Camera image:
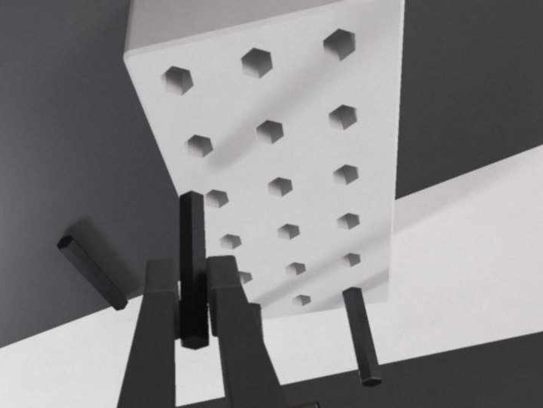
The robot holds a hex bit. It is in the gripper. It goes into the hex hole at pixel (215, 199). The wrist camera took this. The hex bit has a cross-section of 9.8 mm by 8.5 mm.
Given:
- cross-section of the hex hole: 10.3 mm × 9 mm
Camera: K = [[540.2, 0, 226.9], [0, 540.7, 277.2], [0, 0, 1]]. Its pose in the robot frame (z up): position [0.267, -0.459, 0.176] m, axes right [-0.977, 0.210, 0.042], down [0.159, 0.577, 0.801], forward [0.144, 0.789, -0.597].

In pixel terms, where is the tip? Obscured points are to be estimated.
(191, 198)
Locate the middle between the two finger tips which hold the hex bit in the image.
(192, 281)
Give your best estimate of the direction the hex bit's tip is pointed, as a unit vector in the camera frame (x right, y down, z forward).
[-0.05, -0.81, 0.58]
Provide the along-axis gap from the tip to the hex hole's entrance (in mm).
6.5 mm
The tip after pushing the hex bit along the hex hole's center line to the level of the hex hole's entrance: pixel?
(191, 185)
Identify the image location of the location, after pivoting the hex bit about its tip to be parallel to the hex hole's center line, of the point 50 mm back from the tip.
(192, 319)
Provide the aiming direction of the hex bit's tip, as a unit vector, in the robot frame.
[0.01, -0.02, -1.00]
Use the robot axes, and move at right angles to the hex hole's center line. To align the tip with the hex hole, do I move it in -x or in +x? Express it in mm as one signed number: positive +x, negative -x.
-6.9
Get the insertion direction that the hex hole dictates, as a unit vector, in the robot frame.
[0.00, 0.00, -1.00]
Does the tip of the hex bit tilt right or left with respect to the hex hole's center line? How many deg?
Left, 1°
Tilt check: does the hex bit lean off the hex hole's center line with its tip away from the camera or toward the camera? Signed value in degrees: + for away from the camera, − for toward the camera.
-1
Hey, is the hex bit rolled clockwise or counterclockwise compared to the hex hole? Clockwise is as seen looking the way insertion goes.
Clockwise
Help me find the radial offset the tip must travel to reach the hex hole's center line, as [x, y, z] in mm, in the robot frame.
[-6.9, 8.6, 0.0]
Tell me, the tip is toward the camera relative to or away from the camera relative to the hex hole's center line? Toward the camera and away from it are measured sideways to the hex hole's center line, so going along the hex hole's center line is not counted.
Toward
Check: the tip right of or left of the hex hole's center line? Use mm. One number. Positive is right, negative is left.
-8.7
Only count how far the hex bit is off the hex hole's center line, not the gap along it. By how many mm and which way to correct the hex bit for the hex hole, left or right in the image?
8.7 mm right
